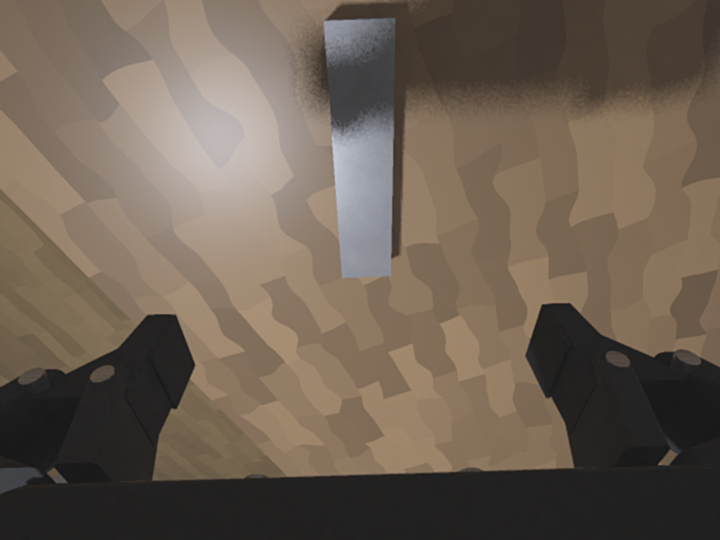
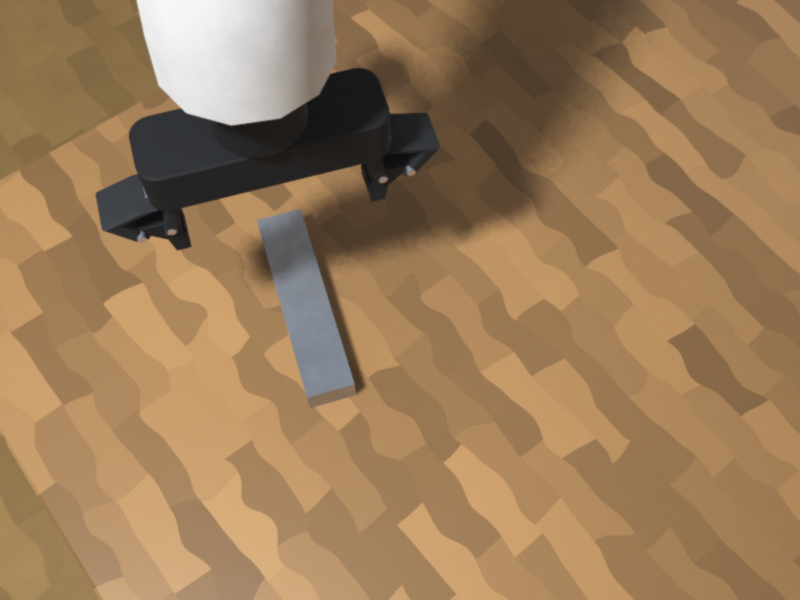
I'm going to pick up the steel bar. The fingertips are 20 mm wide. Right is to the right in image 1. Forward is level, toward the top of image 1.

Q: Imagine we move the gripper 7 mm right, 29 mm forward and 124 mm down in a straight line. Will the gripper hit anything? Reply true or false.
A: false
